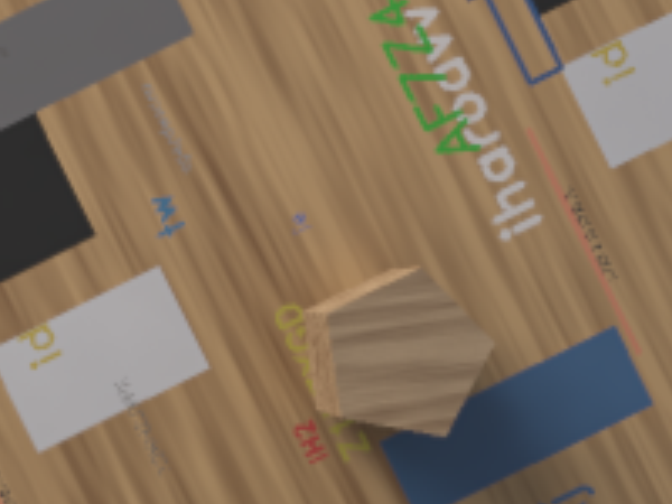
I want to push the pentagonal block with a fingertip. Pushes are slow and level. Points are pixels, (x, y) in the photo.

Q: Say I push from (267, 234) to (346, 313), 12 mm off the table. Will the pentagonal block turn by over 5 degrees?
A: No
